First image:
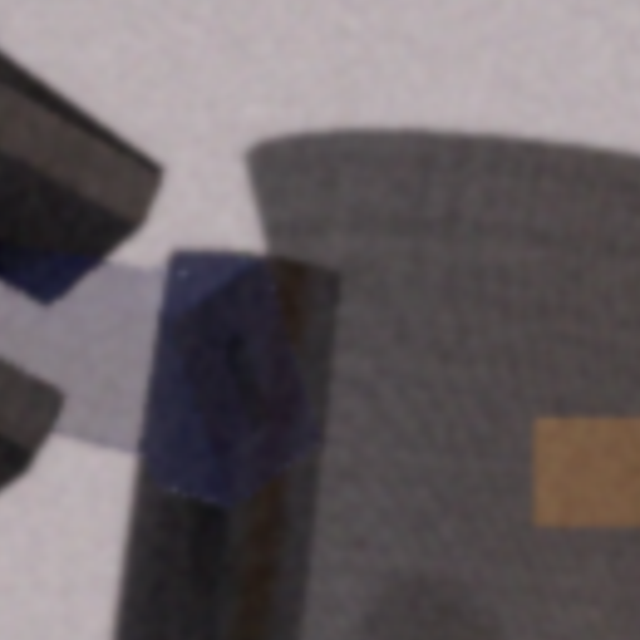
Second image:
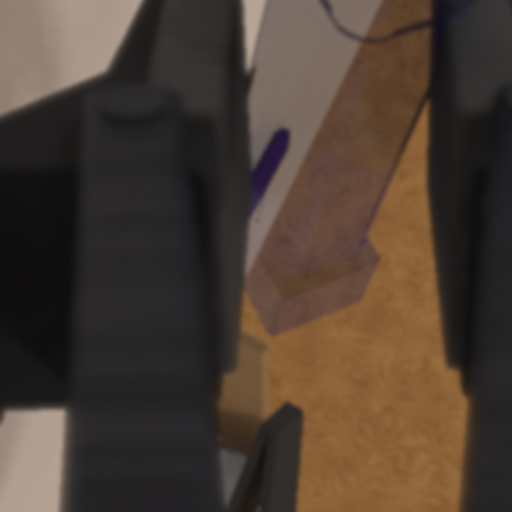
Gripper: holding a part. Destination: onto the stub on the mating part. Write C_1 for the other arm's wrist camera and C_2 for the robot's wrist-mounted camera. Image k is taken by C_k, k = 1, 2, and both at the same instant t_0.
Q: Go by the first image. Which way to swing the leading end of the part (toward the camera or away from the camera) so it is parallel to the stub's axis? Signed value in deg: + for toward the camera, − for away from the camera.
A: -1
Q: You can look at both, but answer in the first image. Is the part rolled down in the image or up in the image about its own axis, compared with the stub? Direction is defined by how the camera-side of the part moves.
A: Down
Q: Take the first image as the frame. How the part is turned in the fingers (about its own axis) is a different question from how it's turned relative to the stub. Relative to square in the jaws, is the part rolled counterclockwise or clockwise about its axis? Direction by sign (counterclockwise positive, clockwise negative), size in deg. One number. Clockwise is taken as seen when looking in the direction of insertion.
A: 27
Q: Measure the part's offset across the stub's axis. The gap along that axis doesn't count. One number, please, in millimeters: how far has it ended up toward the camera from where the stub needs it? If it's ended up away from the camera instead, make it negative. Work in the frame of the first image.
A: +2 mm
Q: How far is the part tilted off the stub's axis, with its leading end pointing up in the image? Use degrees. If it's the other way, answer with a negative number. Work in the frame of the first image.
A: -10
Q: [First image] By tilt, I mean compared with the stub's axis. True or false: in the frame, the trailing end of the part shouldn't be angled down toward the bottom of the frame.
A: False
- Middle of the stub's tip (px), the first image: (541, 472)
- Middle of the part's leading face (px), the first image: (247, 384)
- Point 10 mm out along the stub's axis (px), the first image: (443, 472)
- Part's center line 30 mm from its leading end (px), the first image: (27, 336)
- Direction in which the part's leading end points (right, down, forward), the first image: [0.71, 0.17, -0.68]
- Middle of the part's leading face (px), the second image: (280, 250)
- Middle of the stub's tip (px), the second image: (239, 335)
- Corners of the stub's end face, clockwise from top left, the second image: (217, 316), (269, 345), (262, 355), (210, 326)
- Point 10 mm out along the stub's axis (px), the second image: (238, 296)
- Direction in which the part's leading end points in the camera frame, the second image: [-0.22, 0.51, 0.83]
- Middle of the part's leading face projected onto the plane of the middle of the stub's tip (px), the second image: (279, 375)
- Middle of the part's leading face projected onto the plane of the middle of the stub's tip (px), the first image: (523, 374)
